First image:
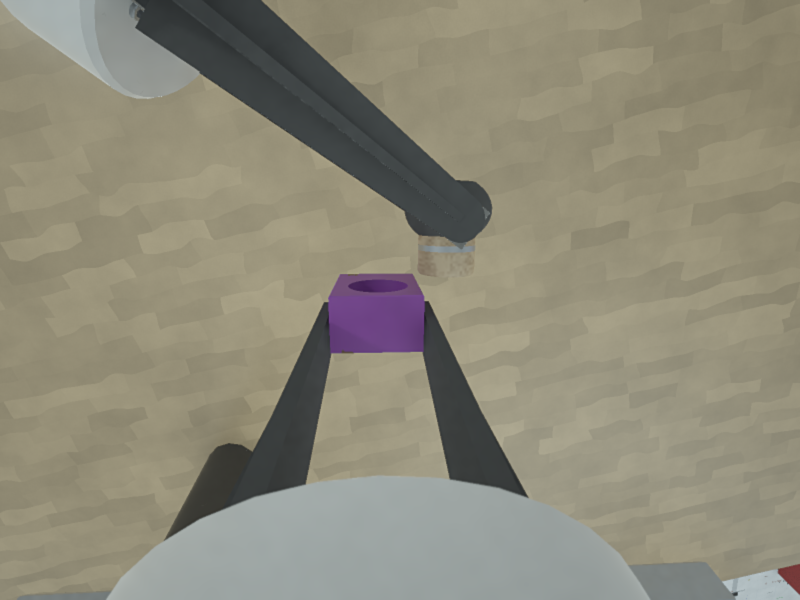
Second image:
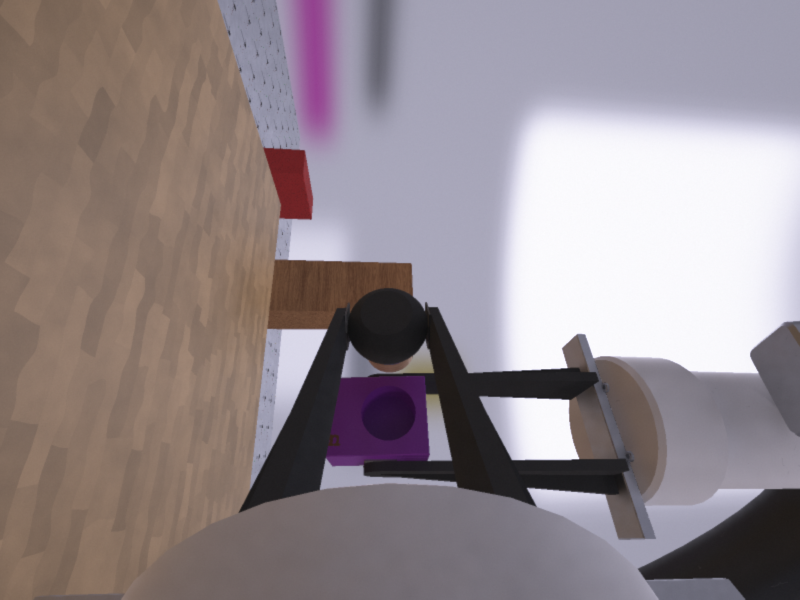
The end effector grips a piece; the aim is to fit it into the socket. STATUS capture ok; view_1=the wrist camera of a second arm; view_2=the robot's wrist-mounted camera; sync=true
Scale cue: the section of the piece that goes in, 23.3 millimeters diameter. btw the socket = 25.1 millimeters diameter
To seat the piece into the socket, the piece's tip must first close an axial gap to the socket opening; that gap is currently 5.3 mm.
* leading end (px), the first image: [445, 273]
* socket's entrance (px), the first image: [378, 285]
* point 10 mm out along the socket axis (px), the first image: [377, 261]
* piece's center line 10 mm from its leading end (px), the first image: [446, 248]
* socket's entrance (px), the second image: [388, 412]
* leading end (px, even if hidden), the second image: [390, 351]
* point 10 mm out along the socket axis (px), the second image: [388, 405]
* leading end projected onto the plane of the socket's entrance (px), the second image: [390, 355]
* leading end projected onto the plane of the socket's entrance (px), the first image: [445, 285]
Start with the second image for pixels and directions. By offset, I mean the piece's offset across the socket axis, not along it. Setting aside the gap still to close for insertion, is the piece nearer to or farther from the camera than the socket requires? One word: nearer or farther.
farther
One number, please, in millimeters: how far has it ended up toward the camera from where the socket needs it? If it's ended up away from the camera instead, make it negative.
-28 mm
